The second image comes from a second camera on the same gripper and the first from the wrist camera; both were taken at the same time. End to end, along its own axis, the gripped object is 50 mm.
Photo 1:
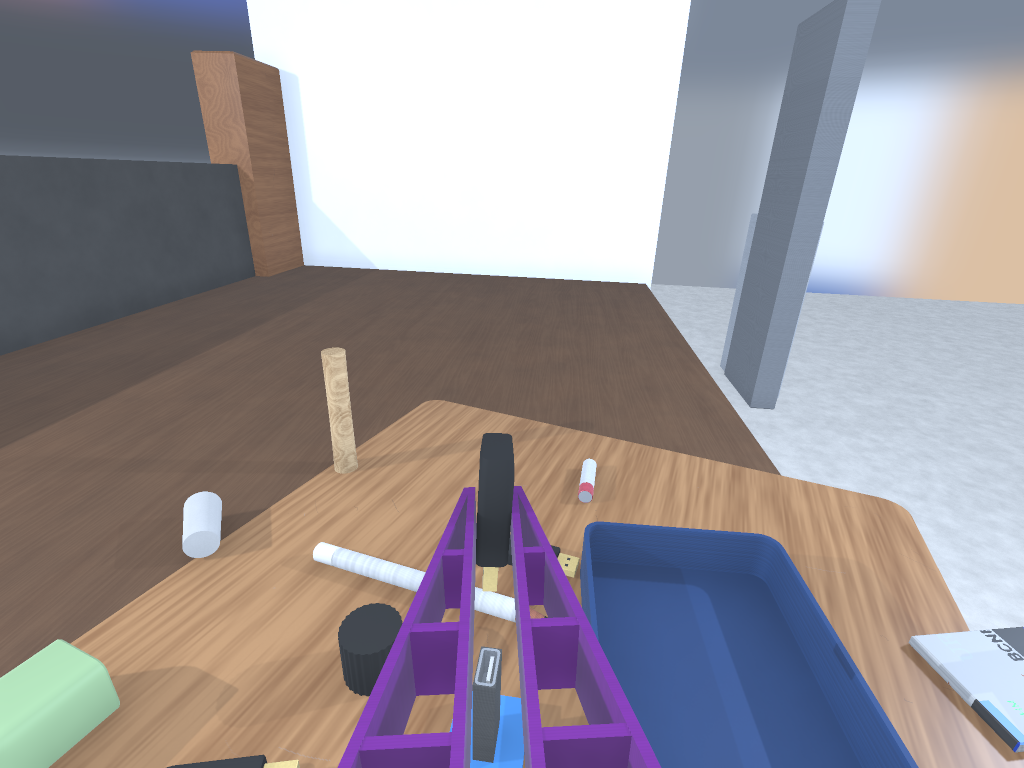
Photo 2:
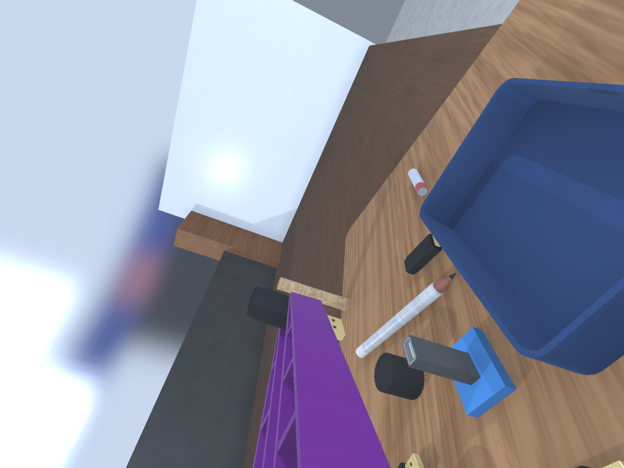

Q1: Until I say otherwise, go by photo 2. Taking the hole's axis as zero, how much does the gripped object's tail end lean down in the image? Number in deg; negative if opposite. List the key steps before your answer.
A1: Leading end at (341, 330)
30 mm back along its center line: (288, 312)
If it were straight, that would be at (288, 313)
The difference has a component of 1.2 px up in the image
At about 2.07 px/mm, that's 1.2 / 2.07 = 0.6 mm
Its tail end leans asin(0.6 / 30) = 1° that way, so its leading end points down in the image
Answer: -1
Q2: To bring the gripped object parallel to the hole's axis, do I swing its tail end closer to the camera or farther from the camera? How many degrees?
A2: 2 degrees farther
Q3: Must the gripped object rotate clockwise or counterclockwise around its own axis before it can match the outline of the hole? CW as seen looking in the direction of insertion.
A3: clockwise
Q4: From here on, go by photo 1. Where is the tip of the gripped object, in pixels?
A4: (489, 577)
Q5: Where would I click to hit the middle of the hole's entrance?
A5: (487, 666)
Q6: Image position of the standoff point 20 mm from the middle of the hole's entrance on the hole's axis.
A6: (488, 625)
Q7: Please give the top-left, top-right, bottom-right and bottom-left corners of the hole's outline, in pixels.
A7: (483, 649), (498, 651), (492, 684), (477, 681)
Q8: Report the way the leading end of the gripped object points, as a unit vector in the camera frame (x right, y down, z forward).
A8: [-0.07, 0.92, 0.40]
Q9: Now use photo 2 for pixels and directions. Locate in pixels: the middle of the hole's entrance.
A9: (409, 350)
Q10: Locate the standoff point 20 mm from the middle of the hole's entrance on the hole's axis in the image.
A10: (377, 340)
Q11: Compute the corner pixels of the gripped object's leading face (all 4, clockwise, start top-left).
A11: (341, 319), (345, 334), (341, 341), (338, 325)
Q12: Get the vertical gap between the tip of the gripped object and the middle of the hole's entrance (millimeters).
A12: 41.1
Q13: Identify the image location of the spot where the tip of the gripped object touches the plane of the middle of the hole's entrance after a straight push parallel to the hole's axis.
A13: (409, 350)
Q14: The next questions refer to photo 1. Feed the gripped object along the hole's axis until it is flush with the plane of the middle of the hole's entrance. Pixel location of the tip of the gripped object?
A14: (487, 666)
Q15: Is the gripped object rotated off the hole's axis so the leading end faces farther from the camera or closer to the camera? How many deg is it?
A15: 1 degree farther
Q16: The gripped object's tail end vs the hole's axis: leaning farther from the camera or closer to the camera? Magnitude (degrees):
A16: 1 degree closer
